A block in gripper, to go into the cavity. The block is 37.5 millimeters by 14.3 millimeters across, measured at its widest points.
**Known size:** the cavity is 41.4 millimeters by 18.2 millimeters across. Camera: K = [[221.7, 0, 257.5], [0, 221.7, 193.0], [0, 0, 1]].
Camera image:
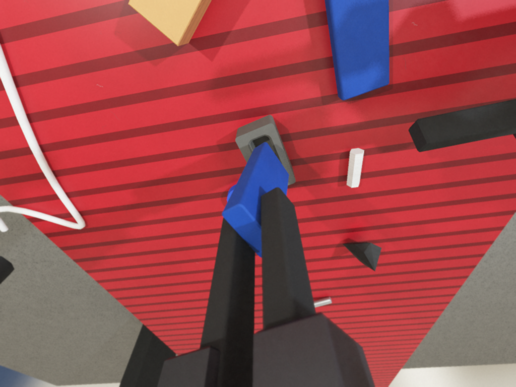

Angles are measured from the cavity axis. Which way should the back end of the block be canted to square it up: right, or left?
It should be canted right.
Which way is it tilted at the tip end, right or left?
right
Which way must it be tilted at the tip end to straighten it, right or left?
left
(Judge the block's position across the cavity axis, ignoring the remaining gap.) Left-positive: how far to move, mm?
4 mm
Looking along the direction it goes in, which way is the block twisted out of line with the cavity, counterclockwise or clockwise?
It's twisted 13° counterclockwise out of line.
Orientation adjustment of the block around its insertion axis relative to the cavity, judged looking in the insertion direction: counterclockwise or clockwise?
clockwise
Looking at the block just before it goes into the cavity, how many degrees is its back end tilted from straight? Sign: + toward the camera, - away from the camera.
+5°
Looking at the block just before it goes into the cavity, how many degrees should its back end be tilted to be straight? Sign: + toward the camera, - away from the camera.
-5°
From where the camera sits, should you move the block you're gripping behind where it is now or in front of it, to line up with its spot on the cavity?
Behind
